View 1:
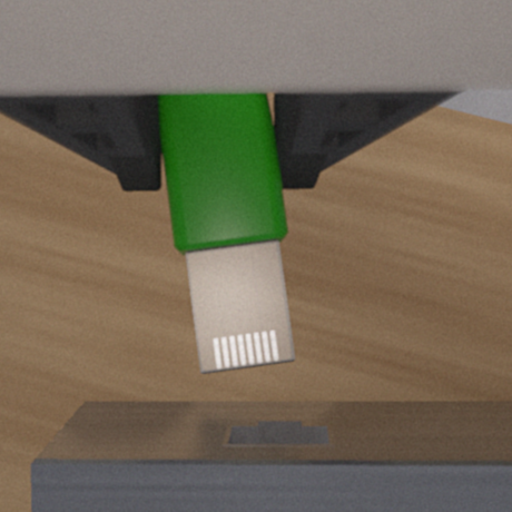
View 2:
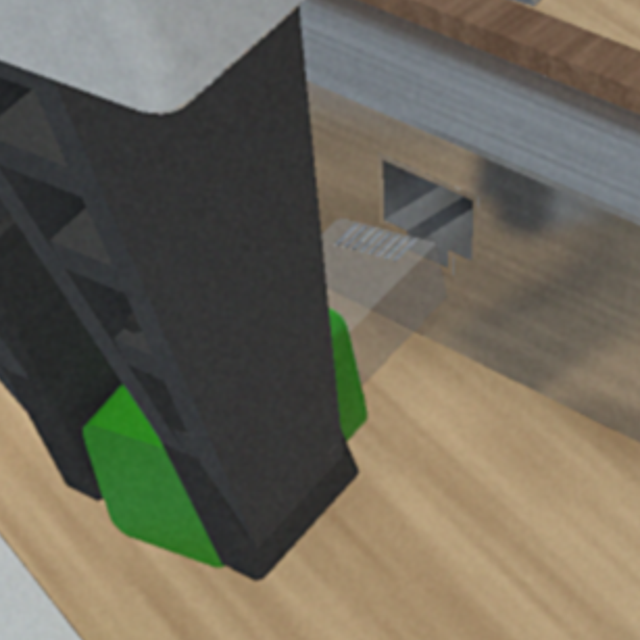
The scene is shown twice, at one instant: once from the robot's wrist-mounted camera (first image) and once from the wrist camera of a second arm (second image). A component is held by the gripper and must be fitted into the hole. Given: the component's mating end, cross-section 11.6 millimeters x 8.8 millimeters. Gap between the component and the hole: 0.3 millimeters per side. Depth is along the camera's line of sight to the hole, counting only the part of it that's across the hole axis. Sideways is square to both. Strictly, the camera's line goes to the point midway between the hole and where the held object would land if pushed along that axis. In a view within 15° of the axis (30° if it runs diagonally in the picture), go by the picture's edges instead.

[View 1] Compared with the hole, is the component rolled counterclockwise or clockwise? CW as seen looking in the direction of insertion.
Counterclockwise
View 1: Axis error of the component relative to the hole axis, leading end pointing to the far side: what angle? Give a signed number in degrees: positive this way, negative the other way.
-9
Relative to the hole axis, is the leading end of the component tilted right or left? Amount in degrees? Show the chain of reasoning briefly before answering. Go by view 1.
Leading end at (247, 366)
30 mm back along its center line: (216, 131)
If it were straight, that would be at (243, 125)
The difference has a component of 28.6 px left
At about 7.89 px/mm, that's 28.6 / 7.89 = 3.6 mm
Its back end leans asin(3.6 / 30) = 7° that way, so its leading end points right
=> 7 deg right
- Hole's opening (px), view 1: (278, 435)
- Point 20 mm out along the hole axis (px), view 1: (276, 276)
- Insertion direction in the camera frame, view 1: [0.02, 1.00, 0.02]
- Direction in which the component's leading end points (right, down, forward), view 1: [0.13, 0.98, -0.14]
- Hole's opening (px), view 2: (427, 210)
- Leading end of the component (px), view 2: (394, 255)
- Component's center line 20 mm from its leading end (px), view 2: (267, 383)
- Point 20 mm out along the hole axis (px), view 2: (285, 295)
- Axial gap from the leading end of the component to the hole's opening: 8.8 mm
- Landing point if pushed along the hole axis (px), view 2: (455, 218)
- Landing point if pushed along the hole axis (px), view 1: (248, 436)
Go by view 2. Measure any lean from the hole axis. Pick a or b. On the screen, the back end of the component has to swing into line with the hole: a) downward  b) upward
b
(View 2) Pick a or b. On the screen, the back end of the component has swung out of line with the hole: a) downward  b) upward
a
